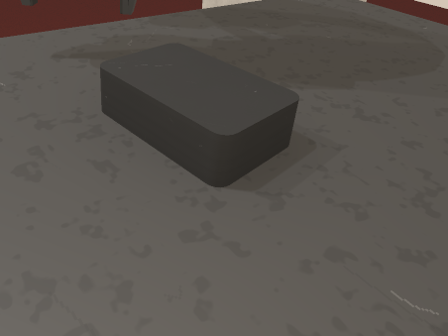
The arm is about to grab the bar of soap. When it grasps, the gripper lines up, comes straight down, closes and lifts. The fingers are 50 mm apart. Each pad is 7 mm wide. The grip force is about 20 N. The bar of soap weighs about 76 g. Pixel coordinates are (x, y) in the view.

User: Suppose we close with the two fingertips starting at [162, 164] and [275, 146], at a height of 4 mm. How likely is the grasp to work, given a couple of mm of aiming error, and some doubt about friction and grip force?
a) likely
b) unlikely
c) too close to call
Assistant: b
